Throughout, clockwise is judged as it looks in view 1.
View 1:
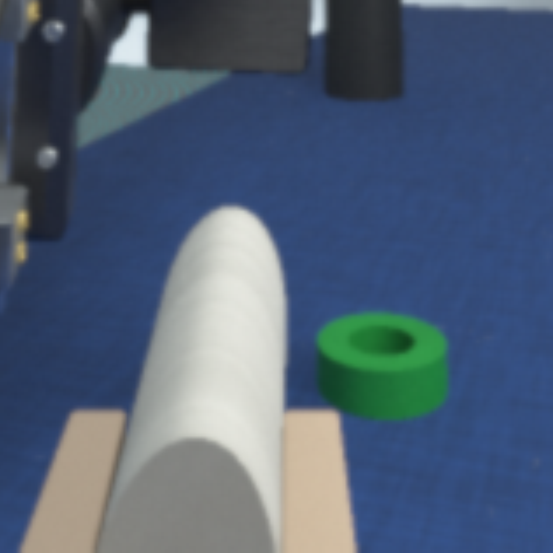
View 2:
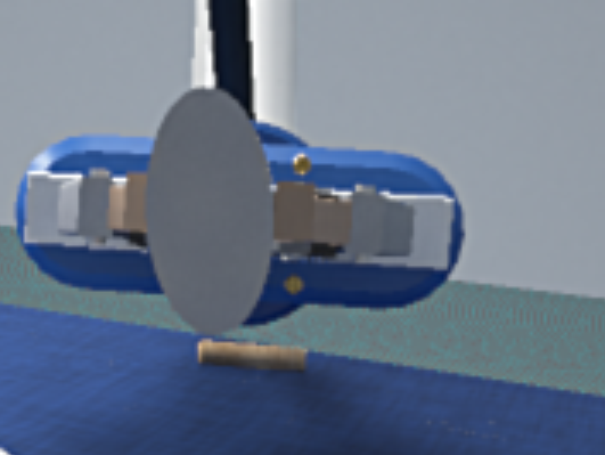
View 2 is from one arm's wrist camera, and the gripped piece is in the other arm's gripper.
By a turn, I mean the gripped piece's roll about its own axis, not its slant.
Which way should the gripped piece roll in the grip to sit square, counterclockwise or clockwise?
Counterclockwise
